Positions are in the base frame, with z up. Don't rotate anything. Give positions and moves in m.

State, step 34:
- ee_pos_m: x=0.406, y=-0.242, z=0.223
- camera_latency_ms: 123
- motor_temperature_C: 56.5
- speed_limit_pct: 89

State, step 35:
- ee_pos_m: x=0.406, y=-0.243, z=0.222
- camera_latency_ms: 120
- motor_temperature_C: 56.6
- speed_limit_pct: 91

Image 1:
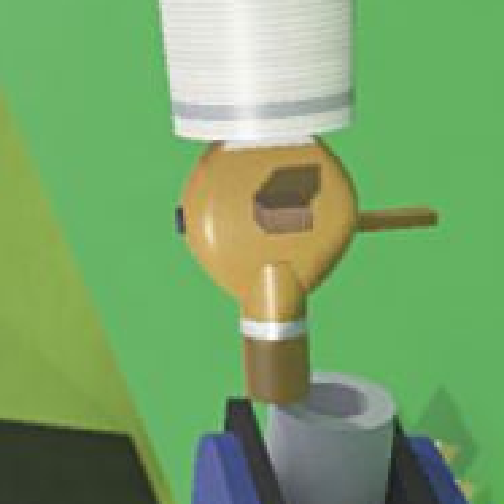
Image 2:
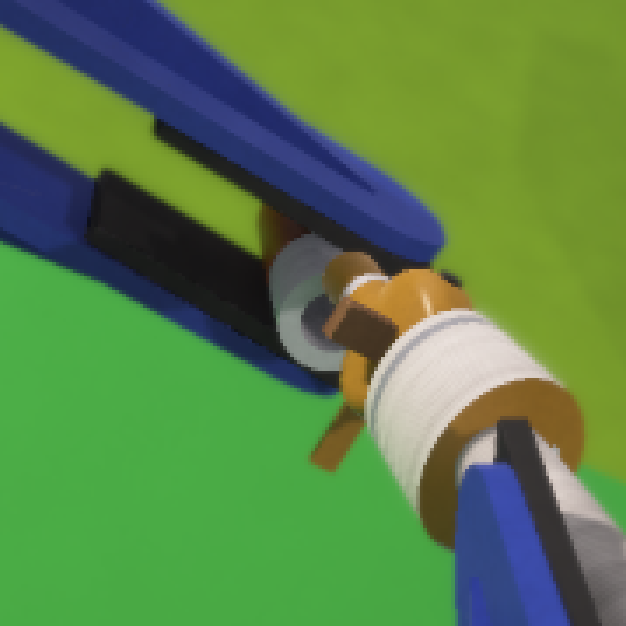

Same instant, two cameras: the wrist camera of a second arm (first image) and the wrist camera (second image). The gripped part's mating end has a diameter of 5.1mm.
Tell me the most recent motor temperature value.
56.6 C
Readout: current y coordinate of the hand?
-0.243 m
